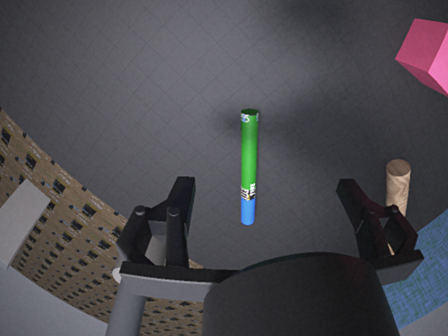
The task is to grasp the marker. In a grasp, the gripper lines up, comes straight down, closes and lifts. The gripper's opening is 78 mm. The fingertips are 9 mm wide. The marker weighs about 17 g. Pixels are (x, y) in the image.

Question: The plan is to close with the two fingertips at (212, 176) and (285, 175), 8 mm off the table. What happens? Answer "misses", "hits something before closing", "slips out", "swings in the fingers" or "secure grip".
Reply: secure grip
